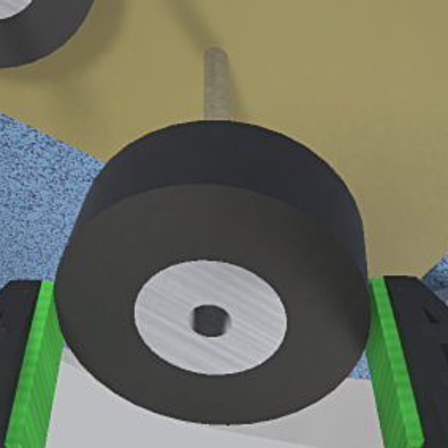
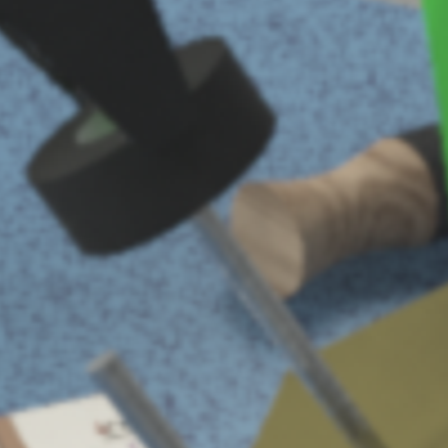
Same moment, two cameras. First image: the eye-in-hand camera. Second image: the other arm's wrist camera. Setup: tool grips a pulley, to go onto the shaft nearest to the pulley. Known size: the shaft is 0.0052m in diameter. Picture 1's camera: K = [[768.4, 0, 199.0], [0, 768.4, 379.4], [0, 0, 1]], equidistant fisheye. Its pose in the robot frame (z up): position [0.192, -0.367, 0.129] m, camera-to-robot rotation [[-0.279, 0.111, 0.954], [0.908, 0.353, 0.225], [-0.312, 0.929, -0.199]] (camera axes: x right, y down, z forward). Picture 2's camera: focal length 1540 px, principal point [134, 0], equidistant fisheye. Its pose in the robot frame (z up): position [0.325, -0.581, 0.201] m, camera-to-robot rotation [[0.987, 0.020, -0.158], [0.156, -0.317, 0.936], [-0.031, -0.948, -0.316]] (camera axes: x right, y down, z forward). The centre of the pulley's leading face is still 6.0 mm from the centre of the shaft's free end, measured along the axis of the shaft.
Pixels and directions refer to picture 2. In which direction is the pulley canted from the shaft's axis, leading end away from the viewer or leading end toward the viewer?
Away
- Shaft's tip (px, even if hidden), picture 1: [220, 220]
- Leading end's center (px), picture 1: [221, 244]
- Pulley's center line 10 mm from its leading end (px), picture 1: [214, 288]
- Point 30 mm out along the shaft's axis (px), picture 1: [224, 363]
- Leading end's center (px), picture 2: [178, 184]
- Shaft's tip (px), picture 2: [198, 212]
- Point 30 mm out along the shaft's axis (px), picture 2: [96, 70]
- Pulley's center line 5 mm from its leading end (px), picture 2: [162, 161]
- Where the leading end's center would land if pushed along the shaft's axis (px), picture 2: [198, 212]
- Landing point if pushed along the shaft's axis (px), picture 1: [220, 220]
